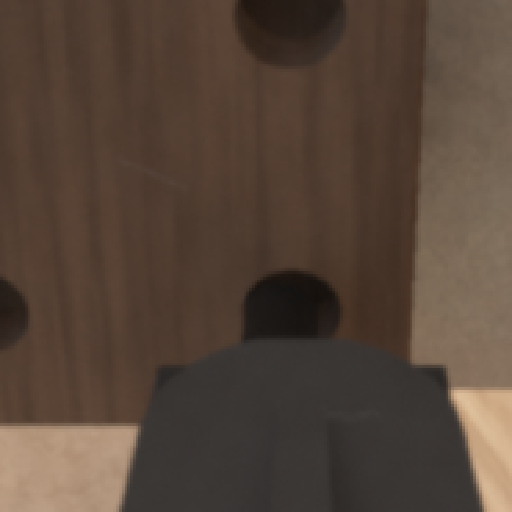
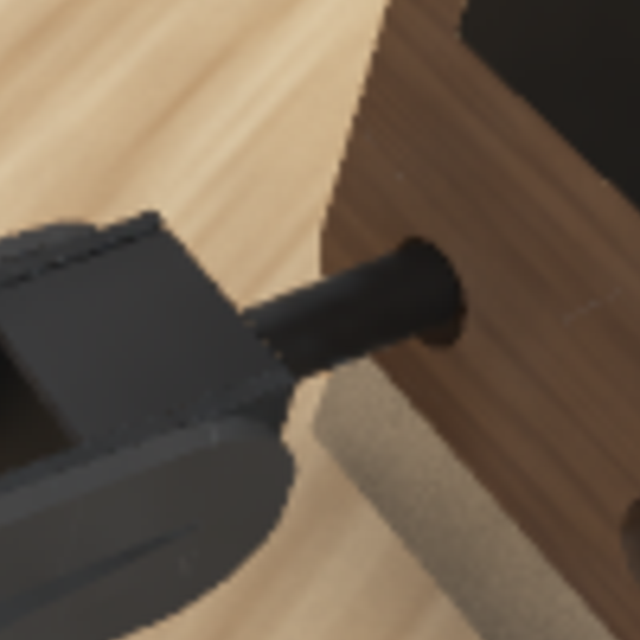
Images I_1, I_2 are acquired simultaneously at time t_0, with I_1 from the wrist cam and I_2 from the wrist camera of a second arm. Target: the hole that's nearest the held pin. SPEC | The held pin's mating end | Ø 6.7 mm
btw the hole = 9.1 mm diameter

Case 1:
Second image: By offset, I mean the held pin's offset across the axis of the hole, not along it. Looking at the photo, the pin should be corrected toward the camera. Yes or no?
No
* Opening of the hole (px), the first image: (291, 312)
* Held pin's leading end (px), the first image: (280, 314)
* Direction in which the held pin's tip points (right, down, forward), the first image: [0.00, -0.41, 0.91]
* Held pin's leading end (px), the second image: (428, 284)
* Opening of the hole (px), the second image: (426, 293)
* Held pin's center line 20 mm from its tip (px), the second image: (208, 370)
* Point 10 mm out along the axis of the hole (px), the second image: (318, 335)
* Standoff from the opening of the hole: 0.2 mm
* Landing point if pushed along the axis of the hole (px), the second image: (430, 284)
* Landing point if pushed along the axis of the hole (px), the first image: (280, 312)
